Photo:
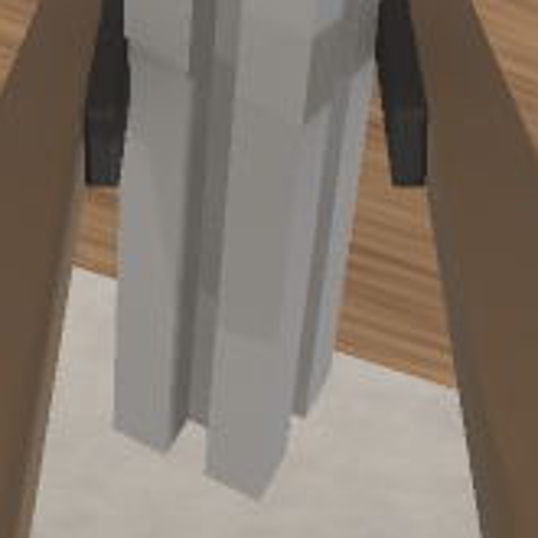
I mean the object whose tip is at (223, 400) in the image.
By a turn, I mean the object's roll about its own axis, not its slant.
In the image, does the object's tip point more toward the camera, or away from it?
Away

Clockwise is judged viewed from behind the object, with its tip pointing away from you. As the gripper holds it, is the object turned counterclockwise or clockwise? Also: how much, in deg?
27° clockwise
